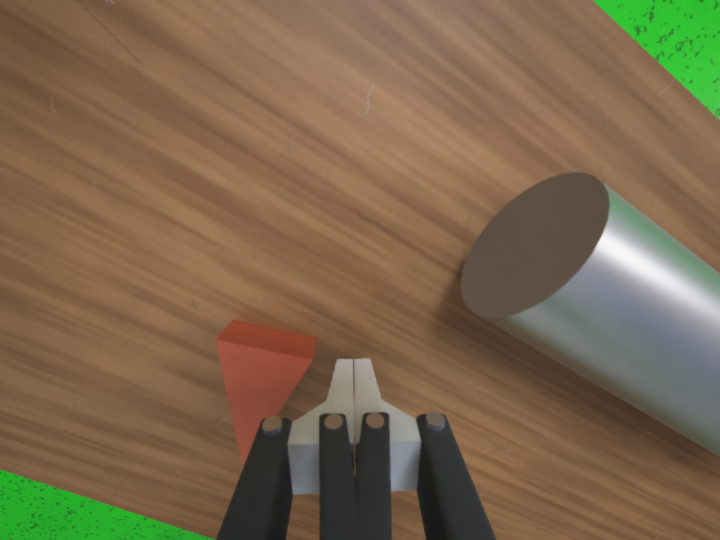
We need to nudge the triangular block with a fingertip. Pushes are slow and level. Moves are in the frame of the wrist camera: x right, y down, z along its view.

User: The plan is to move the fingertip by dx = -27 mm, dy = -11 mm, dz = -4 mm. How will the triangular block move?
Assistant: It slides, and turns counterclockwise by about 40° (seen from above).
